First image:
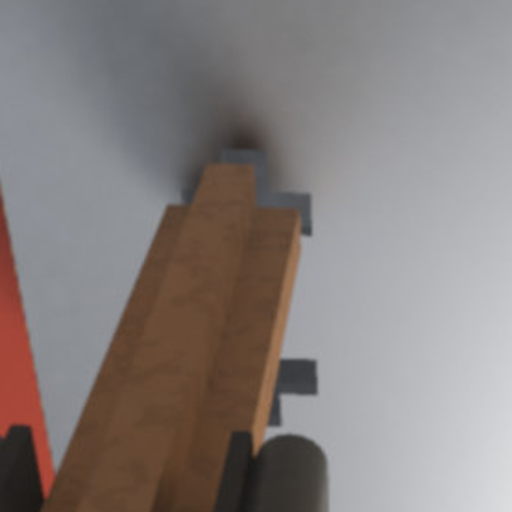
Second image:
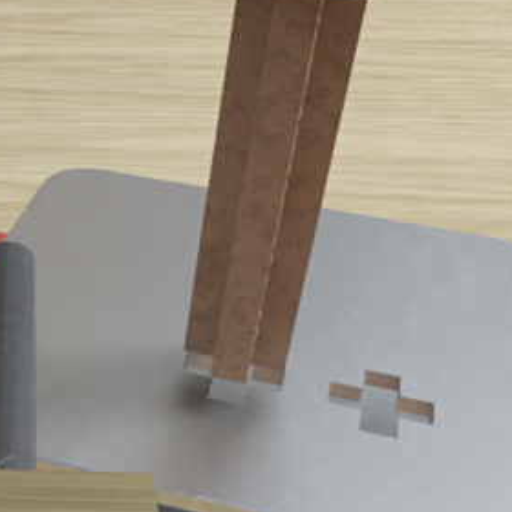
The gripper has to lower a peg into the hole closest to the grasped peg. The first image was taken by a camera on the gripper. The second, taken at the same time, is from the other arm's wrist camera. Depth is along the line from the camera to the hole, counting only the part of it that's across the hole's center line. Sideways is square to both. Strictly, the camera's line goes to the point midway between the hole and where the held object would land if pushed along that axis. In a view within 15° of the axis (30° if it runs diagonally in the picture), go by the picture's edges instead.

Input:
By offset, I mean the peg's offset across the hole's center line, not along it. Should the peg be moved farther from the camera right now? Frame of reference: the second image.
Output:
Yes
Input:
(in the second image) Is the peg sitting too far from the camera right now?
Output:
No
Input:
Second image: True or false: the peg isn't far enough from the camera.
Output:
True
